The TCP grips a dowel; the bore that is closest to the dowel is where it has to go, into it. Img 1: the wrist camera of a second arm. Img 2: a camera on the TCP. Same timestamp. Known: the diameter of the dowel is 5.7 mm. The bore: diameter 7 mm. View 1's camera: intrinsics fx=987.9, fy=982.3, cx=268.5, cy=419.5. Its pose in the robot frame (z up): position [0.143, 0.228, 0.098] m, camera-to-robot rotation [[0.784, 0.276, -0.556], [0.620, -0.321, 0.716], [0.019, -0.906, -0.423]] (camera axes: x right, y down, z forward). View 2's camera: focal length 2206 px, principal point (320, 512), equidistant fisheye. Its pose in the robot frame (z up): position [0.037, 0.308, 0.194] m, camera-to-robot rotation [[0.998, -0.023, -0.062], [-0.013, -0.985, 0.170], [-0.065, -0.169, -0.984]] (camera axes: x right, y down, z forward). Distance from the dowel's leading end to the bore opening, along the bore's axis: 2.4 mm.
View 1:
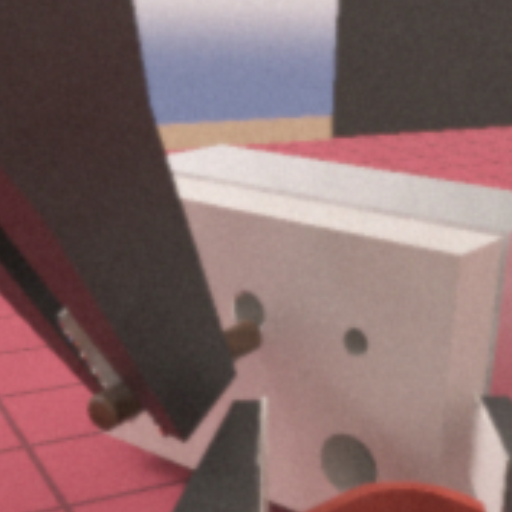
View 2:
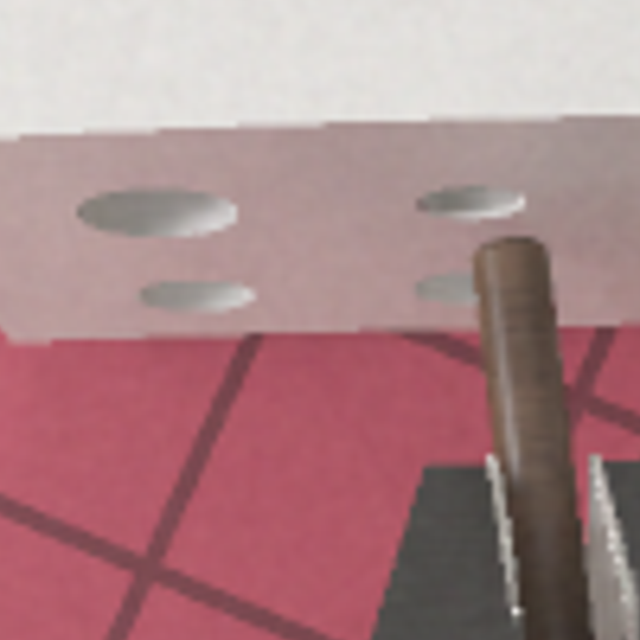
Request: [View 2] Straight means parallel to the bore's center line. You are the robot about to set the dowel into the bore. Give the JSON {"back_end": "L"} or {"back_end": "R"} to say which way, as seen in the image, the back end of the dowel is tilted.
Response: {"back_end": "R"}

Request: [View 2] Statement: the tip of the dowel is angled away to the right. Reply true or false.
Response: false

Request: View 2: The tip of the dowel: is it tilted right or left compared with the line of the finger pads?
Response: Left

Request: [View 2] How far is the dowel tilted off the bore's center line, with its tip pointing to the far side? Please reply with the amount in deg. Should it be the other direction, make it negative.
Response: -2

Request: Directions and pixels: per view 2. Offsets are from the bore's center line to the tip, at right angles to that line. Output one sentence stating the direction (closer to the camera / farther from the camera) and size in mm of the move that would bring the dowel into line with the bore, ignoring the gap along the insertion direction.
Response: Move it 2.9 mm closer to the camera.

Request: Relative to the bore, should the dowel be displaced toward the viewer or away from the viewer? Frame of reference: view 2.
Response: Toward the viewer

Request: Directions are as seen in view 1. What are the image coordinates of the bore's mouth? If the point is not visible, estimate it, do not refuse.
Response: (247, 312)

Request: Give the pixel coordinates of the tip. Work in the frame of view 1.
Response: (250, 334)

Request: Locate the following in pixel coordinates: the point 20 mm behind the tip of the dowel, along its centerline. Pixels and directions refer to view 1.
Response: (179, 372)

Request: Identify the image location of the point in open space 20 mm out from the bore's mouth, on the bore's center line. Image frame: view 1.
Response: (169, 342)

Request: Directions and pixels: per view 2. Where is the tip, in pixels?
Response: (508, 245)

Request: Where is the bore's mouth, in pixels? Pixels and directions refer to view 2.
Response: (471, 203)

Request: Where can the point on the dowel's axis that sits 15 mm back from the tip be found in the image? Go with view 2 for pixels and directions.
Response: (532, 446)

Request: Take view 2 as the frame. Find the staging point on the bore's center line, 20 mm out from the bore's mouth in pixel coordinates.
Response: (479, 476)

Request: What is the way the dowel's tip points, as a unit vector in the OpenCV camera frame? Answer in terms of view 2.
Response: [-0.10, -0.98, 0.15]

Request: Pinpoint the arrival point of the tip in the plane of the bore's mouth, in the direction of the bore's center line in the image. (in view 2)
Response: (507, 214)

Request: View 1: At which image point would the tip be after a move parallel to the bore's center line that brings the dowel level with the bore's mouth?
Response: (259, 331)

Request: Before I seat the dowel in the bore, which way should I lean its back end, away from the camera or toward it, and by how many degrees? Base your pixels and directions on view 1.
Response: Away from the camera, by 3 degrees.

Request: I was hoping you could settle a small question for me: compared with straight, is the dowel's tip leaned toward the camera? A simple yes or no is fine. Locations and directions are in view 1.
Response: No

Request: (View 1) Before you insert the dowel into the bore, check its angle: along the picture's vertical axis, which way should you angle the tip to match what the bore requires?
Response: Down

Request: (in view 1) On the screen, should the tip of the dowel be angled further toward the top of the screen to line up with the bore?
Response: No

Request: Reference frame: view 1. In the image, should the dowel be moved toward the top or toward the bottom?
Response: Top

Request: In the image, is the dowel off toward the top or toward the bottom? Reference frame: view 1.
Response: Bottom
